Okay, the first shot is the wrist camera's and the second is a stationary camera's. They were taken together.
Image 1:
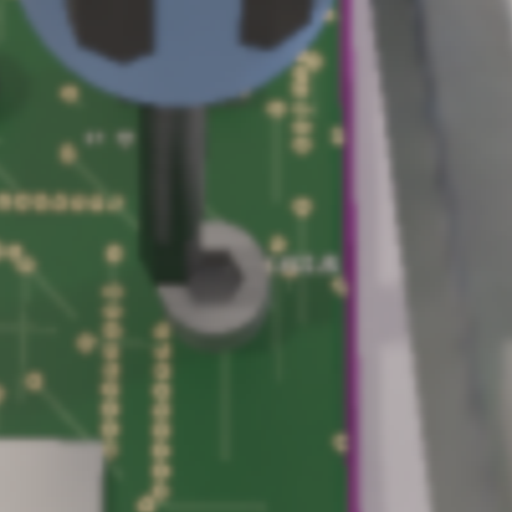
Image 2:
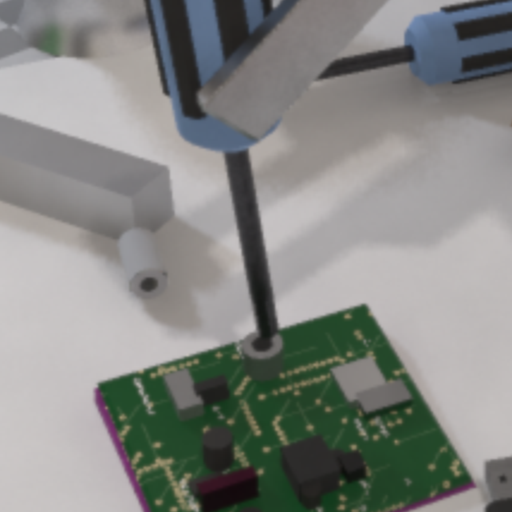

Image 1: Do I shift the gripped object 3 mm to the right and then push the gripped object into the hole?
Not yet. Tilt the gripped object's back end 2° to the left and 5° toward the bottom of the picture, pivoting on its tip. Then make that move, and slide it straight in.
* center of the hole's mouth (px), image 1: (213, 277)
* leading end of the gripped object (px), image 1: (170, 261)
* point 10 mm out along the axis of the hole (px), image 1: (210, 242)
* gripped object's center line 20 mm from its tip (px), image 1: (172, 161)
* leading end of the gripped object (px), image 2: (268, 332)
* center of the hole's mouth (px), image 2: (262, 344)
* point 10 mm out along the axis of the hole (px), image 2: (260, 307)
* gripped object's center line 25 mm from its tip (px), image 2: (251, 237)
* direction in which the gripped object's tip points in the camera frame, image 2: [-0.01, 0.79, 0.62]
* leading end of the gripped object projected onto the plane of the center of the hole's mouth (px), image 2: (269, 353)
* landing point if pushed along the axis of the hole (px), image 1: (172, 281)
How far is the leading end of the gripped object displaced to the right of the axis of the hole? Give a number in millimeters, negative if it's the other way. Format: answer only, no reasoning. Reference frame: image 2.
1
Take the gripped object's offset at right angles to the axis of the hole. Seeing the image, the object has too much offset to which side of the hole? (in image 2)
The right
